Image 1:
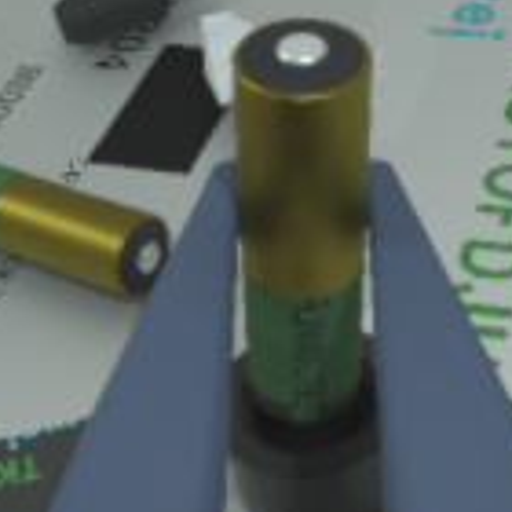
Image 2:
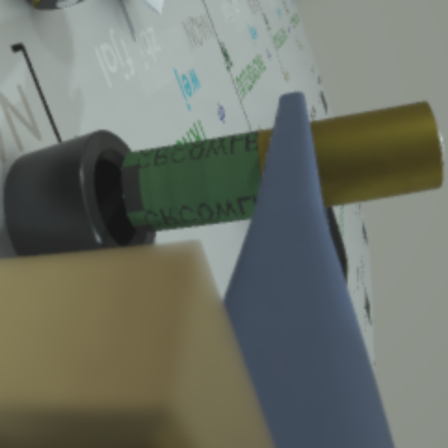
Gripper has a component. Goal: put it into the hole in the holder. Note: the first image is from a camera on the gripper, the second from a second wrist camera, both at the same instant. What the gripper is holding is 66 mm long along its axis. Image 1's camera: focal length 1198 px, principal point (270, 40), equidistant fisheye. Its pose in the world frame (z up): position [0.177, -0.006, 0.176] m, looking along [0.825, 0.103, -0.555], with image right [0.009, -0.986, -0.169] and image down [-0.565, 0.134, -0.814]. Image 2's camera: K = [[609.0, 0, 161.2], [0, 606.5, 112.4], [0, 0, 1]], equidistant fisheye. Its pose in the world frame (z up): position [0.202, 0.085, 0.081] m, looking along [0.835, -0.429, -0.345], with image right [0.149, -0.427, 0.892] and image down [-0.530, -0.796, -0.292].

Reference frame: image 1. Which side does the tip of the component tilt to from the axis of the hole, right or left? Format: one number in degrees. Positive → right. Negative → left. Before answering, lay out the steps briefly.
Tip at (304, 379)
50 mm back along its center line: (302, 145)
If it were straight, that would be at (248, 149)
The difference has a component of 53.2 px right
At about 7.34 px/mm, that's 53.2 / 7.34 = 7.2 mm
Its back end leans asin(7.2 / 50) = 8° that way, so its tip points left
Answer: -8

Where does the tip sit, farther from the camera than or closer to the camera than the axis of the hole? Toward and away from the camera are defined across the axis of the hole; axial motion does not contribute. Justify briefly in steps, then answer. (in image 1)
Image 1: tip at (304, 379), hole at (309, 396)
Image 2: tip at (135, 192), hole at (122, 199)
Let g be the gap along the axis, d the offset away from image 1's camera, and s the offset to the right in image 1
s ≈ -0.2 mm
In image 1 it looks 2.8 mm out along the axis: 0.63 g + 0.77 d = 2.8
In image 2 it looks 3.3 mm out along the axis: 0.9 g + 0.31 d + 0.31 s = 3.3
Solving: g = 3.5 mm, d = 0.8 mm
Answer: Farther
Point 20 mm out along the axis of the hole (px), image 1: (290, 316)
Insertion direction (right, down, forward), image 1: [0.17, 0.81, 0.56]
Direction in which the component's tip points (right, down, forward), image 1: [0.02, 0.83, 0.56]
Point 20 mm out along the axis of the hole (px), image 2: (205, 177)
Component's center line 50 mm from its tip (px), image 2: (364, 156)
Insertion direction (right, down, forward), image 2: [-0.89, 0.29, 0.34]
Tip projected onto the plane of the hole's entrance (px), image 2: (122, 196)
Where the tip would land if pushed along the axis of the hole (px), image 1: (307, 392)
